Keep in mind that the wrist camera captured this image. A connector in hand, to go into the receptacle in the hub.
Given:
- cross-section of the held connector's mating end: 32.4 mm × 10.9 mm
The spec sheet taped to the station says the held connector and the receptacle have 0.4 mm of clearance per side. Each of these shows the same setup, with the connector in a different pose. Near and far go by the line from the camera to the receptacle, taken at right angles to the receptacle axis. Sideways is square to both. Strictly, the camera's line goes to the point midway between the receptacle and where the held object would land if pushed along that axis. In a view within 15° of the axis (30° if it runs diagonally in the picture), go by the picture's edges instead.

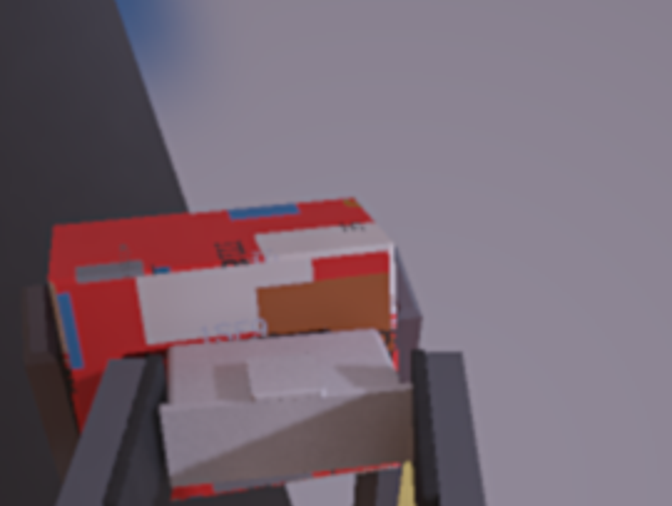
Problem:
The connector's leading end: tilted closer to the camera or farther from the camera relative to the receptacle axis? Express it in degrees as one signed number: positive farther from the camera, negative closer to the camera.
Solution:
1

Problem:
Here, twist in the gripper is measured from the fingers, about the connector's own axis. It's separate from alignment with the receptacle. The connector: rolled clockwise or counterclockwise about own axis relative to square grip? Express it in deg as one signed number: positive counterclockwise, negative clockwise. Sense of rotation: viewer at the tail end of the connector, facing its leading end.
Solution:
0

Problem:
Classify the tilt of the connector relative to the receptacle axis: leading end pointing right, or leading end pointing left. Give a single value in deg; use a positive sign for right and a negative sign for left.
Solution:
4

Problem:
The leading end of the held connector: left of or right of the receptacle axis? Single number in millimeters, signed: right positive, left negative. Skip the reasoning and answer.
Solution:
7

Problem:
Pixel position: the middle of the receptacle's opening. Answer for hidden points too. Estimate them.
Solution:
(232, 375)

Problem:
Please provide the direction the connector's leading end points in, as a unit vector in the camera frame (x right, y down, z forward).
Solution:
[-0.18, -0.50, 0.85]

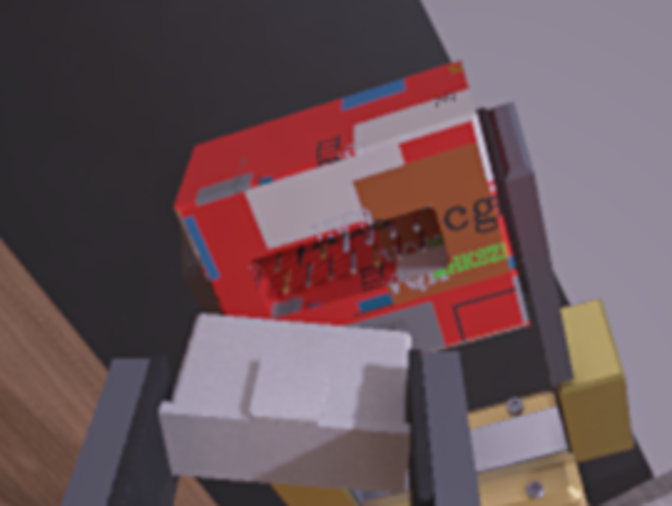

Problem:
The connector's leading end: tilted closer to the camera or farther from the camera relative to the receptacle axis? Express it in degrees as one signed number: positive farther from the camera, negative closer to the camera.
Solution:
-6

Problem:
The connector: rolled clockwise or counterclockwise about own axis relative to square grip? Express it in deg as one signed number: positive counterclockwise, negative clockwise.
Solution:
-5

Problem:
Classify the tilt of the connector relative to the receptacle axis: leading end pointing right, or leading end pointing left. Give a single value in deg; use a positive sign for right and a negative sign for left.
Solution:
4

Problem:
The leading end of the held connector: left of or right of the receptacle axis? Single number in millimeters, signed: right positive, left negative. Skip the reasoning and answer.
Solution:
-7

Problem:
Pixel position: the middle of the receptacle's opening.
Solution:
(349, 264)

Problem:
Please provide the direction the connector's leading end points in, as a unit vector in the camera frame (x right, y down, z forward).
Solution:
[0.05, -0.70, 0.71]

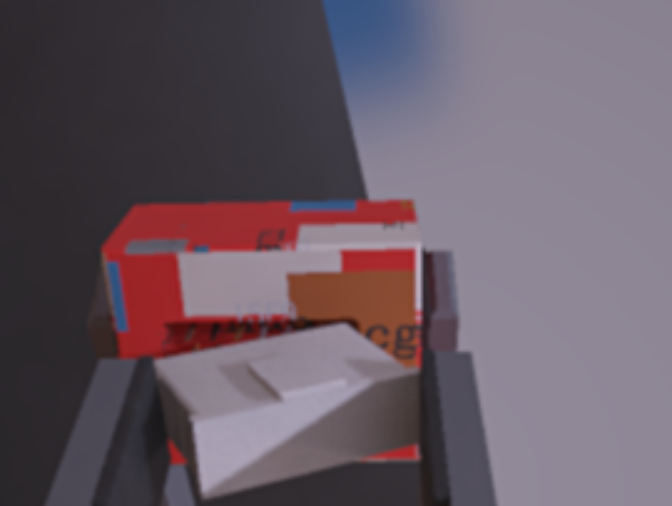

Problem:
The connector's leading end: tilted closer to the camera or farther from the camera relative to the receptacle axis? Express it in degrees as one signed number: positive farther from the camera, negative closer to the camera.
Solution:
8

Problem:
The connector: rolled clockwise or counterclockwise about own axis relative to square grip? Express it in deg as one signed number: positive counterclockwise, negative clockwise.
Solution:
0

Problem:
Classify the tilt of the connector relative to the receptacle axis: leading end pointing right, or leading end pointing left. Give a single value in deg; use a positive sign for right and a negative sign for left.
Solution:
-25

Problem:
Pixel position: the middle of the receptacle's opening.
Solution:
(262, 353)

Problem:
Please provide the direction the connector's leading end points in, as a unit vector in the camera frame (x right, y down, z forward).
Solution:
[-0.46, -0.44, 0.77]

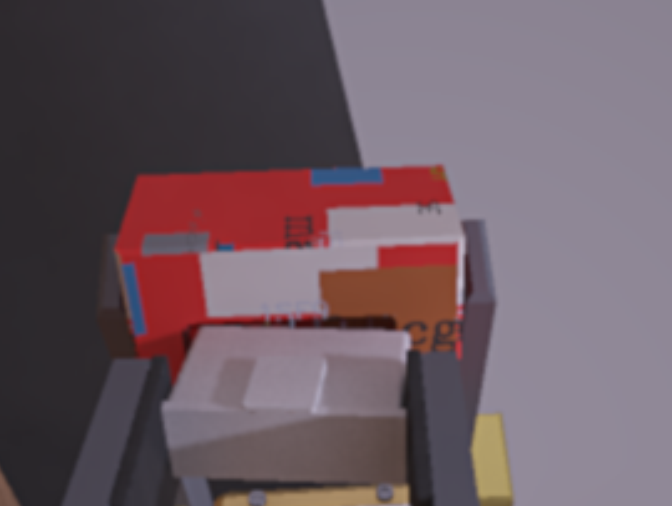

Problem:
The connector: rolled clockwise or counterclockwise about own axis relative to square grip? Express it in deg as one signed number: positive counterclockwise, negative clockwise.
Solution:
0

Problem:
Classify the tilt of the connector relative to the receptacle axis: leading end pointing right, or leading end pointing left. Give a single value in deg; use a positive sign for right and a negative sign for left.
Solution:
8

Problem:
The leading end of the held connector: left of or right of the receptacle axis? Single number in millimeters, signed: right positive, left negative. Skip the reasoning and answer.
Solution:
2

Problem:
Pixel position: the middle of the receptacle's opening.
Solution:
(291, 352)

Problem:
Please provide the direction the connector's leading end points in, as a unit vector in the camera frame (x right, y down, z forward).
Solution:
[0.07, -0.62, 0.78]

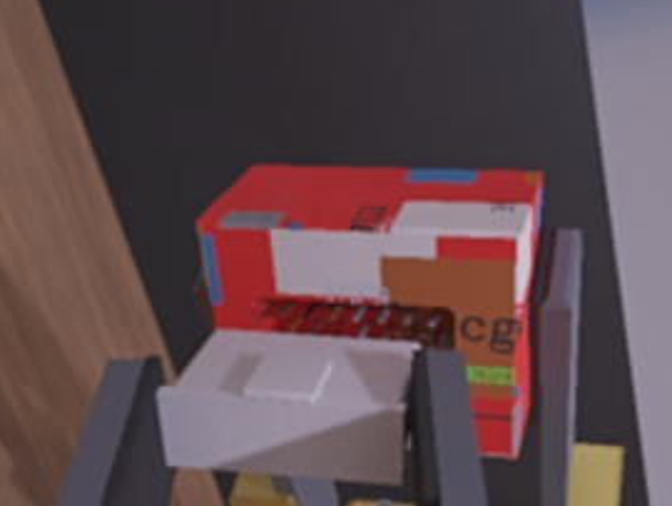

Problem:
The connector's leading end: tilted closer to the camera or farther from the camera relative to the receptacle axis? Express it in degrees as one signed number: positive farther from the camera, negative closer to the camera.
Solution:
5

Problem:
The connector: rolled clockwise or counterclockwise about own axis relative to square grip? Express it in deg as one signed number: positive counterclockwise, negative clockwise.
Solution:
-1

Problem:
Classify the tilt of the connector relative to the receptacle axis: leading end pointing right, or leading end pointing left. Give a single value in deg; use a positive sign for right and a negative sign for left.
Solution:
-2

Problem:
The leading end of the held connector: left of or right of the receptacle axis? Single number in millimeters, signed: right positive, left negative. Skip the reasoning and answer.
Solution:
-3

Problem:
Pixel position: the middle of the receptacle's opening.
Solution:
(353, 335)

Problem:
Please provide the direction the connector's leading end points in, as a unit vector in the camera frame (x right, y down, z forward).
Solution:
[0.15, -0.52, 0.84]

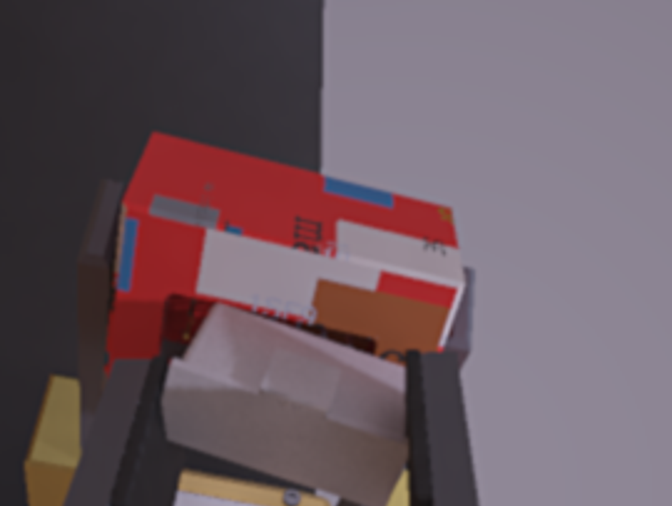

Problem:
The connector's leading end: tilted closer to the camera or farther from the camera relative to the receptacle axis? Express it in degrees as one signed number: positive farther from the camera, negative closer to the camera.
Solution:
5

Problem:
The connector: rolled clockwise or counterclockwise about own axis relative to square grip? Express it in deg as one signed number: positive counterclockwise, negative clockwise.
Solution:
-20

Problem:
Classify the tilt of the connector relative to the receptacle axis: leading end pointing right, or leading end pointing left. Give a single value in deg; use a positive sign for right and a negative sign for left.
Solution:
7

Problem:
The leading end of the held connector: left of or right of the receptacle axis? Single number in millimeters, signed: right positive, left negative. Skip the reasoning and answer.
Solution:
6

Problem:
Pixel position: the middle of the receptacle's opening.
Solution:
(267, 347)

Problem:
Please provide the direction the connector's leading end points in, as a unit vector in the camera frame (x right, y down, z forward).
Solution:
[0.08, -0.54, 0.84]

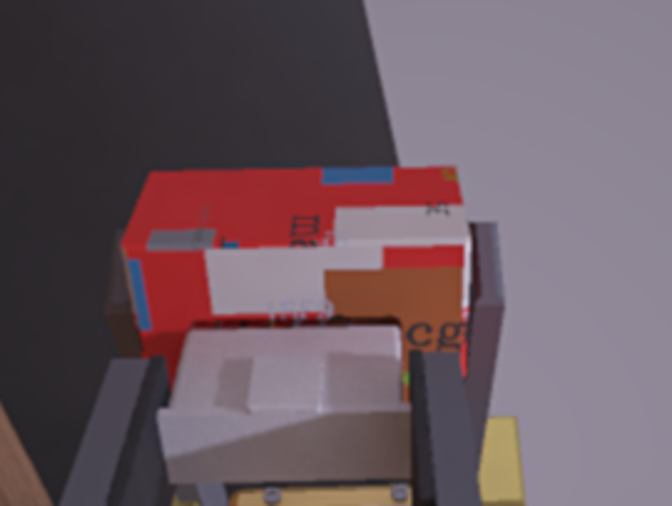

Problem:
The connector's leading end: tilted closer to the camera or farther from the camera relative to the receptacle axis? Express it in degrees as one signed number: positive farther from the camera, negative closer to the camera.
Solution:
0

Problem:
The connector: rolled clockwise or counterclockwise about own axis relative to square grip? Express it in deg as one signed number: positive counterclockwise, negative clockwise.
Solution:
0

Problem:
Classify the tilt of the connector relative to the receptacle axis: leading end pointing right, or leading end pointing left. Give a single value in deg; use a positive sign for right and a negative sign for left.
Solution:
0

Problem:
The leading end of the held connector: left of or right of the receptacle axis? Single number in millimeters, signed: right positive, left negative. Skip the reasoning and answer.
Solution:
0

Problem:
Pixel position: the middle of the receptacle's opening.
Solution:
(296, 351)

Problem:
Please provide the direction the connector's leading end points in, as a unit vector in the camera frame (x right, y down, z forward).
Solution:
[-0.03, -0.63, 0.78]
